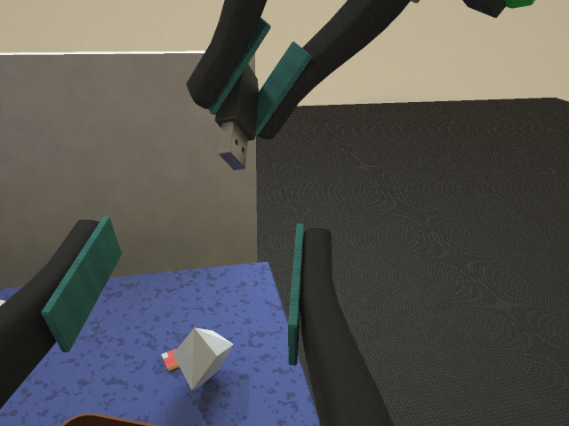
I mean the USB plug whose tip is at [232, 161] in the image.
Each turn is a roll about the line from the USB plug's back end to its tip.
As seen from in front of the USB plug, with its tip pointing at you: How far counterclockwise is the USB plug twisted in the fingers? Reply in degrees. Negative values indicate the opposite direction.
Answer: -28
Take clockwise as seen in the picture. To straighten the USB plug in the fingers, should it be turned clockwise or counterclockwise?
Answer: Counterclockwise
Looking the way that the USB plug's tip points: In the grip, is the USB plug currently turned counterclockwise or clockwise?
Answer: Counterclockwise
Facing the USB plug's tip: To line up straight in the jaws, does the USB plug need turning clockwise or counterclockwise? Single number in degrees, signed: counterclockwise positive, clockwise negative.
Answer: 28
